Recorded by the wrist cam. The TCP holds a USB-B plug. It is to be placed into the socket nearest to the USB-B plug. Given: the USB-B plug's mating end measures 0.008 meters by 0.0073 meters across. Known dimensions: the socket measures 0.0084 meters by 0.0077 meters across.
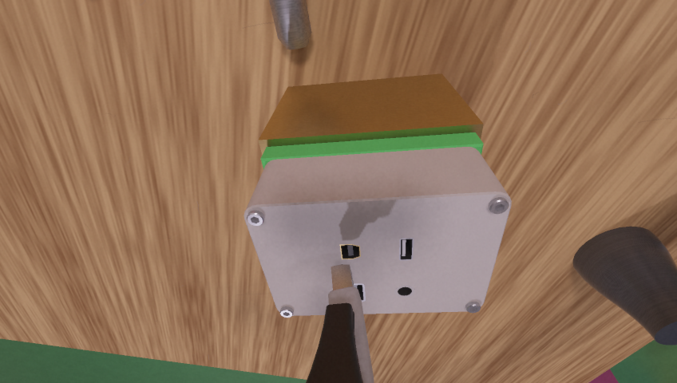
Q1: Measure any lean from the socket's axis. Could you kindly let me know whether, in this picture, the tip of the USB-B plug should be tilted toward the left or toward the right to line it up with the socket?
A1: The tip should be tilted toward the right.
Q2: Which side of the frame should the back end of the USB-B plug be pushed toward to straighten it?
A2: Left
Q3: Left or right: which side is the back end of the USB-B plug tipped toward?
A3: Right
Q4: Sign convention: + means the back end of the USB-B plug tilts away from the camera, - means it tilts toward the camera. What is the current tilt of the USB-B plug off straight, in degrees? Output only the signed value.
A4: +5
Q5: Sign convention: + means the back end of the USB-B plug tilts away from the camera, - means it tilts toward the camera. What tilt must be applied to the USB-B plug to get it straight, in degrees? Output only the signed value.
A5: -5
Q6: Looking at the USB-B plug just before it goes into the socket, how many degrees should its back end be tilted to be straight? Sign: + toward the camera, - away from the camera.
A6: +5°
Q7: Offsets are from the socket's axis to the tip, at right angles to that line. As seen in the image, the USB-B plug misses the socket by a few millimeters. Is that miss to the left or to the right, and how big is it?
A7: To the left, 3.4 mm
